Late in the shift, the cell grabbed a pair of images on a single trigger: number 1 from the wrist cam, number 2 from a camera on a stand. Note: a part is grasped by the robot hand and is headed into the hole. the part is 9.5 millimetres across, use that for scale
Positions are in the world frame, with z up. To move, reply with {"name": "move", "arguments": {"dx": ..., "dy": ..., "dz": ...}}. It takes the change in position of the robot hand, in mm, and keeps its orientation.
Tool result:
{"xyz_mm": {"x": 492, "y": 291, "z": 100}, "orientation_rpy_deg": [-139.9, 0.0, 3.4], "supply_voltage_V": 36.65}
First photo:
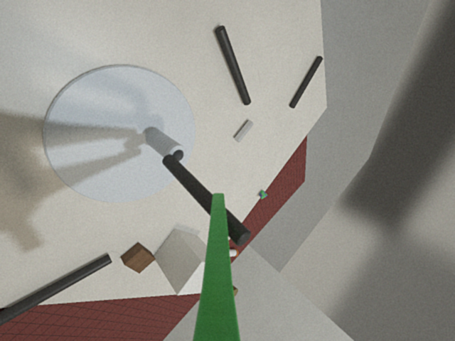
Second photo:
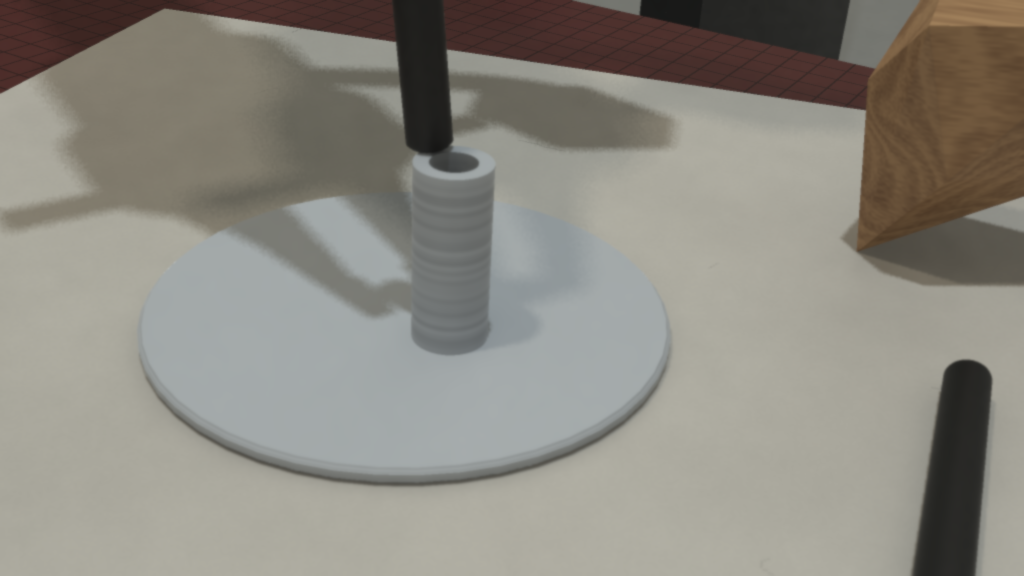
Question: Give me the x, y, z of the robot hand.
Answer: {"x": 492, "y": 291, "z": 100}
